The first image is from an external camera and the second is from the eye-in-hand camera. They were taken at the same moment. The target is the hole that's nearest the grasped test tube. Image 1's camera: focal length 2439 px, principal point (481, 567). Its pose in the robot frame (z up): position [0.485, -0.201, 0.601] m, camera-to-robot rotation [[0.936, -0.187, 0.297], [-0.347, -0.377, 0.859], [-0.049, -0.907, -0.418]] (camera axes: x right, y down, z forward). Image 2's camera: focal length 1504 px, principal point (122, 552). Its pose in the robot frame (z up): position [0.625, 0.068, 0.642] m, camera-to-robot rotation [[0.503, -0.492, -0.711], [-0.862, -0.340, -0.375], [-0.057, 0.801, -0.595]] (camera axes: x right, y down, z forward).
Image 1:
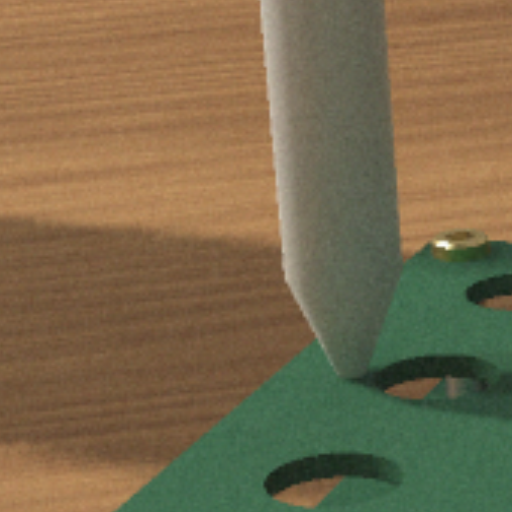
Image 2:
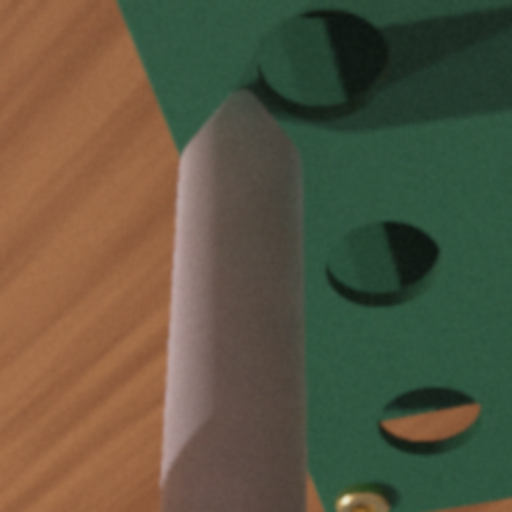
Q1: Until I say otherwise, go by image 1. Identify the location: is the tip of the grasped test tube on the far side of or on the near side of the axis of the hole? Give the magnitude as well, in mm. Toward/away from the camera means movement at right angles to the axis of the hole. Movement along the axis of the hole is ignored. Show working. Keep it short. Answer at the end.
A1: Image 1: leading end at (351, 373), hole at (437, 376)
Image 2: leading end at (242, 101), hole at (323, 66)
Let g be the gap along the axis, d the offset away from image 1's camera, and s the offset to the right in image 1
s ≈ -8.4 mm
In image 1 it looks 0.8 mm out along the axis: 0.94 g + 0.35 d + 0.01 s = 0.8
In image 2 it looks 2.6 mm out along the axis: 0.58 g - 0.67 d - 0.46 s = 2.6
Solving: g = 0.2 mm, d = 2.0 mm
Answer: Far side, 2.0 mm
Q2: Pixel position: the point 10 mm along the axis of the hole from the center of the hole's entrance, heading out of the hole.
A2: (431, 278)
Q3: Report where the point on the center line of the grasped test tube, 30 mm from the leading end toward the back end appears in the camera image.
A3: (327, 70)
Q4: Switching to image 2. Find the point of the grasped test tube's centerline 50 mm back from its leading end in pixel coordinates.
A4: (233, 500)
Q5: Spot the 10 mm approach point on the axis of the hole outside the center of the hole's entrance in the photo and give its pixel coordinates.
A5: (326, 133)
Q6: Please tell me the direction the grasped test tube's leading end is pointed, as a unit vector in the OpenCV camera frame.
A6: [0.06, -0.80, 0.59]
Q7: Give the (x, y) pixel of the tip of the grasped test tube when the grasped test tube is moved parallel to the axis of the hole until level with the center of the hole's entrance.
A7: (242, 100)
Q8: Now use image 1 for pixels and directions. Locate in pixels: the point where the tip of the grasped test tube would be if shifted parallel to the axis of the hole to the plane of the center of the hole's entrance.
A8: (351, 374)
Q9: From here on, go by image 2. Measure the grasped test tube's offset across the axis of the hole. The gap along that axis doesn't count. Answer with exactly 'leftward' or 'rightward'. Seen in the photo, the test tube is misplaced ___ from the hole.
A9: leftward
